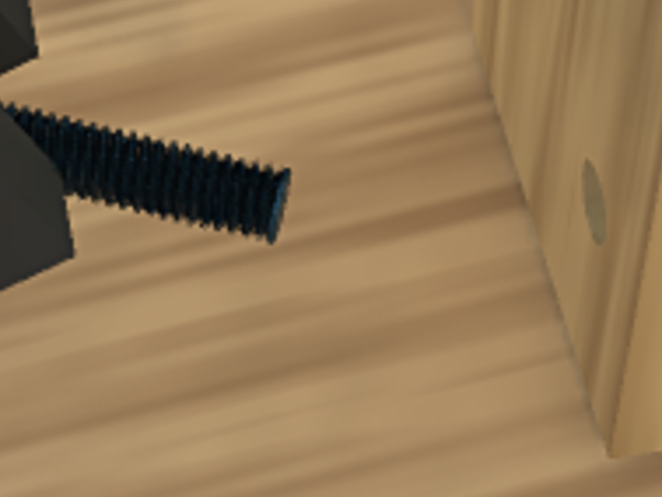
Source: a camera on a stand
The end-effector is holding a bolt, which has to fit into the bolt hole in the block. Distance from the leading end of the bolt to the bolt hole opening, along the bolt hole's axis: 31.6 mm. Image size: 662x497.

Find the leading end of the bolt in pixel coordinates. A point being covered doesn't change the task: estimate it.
(282, 207)

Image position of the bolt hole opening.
(593, 203)

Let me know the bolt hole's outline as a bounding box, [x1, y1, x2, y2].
[581, 160, 606, 246]

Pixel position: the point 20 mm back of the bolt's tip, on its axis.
(82, 159)

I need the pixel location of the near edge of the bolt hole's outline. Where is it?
(604, 202)

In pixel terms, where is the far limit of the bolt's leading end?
(285, 209)

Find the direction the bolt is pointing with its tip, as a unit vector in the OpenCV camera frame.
[0.97, 0.22, -0.08]

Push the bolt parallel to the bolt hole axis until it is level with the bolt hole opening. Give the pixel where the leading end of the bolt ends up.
(599, 159)

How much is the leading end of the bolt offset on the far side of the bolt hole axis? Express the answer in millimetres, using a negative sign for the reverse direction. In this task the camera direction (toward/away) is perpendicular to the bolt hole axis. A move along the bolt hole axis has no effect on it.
-5

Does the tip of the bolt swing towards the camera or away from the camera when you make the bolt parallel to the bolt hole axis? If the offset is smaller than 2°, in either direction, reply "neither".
away

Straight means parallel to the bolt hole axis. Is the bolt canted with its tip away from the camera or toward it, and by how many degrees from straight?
Tip toward the camera, 12°

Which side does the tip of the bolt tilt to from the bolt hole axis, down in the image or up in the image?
down

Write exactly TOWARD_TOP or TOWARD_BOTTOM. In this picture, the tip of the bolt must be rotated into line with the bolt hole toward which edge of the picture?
TOWARD_TOP

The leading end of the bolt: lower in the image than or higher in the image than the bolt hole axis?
higher

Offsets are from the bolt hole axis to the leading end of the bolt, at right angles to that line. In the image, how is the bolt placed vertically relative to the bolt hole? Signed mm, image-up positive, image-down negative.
+4 mm

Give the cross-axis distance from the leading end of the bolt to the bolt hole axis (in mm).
7 mm
